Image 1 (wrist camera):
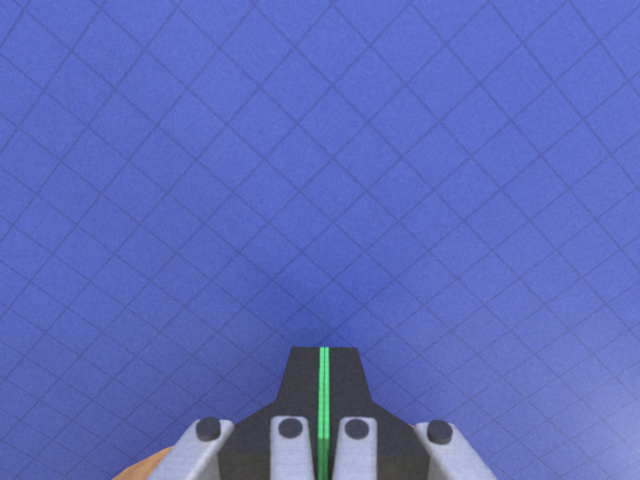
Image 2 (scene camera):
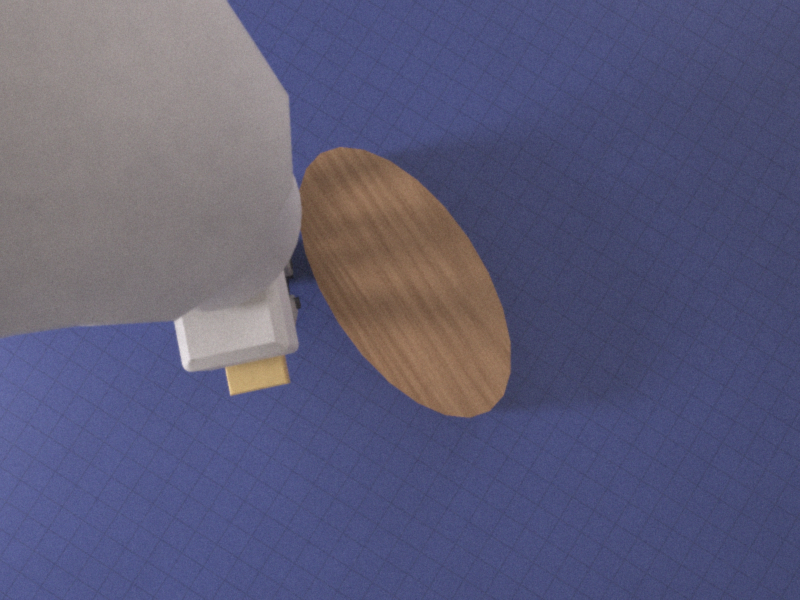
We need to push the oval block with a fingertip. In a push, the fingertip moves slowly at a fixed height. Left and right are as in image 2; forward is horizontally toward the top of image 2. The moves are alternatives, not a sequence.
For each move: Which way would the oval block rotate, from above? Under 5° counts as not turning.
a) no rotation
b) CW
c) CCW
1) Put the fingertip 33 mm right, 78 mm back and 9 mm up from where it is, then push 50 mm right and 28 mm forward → c
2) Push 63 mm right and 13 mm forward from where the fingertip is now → b
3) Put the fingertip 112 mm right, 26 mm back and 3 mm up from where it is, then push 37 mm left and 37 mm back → b
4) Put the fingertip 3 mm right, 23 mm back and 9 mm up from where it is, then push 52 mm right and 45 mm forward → b
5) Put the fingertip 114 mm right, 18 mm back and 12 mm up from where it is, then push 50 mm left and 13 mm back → b
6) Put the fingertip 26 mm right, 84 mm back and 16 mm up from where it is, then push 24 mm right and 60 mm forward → a
